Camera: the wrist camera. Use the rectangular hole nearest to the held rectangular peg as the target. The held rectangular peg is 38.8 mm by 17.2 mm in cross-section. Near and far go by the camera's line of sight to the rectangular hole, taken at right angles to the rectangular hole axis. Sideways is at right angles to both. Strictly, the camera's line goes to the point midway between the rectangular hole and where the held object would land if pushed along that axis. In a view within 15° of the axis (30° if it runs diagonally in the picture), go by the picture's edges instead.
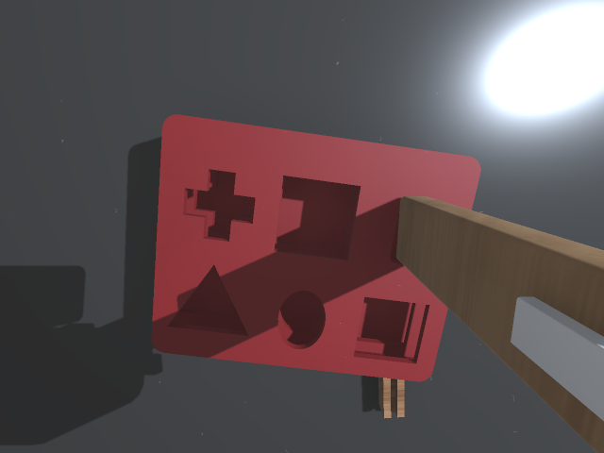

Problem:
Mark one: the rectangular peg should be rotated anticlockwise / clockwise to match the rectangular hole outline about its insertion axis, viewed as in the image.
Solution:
clockwise
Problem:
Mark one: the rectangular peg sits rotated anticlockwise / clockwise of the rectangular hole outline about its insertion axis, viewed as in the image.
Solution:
anticlockwise
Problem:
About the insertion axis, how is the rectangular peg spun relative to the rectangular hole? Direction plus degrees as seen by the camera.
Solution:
CCW 7°
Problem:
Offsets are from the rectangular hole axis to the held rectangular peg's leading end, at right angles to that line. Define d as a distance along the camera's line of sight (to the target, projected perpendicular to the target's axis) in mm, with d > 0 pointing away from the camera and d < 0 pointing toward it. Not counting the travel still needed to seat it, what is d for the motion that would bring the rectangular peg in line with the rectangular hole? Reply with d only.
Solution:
1.6
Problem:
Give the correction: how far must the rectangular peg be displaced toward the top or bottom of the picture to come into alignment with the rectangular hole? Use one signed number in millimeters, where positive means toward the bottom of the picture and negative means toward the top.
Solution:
+1.6 mm
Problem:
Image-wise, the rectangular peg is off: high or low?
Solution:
High
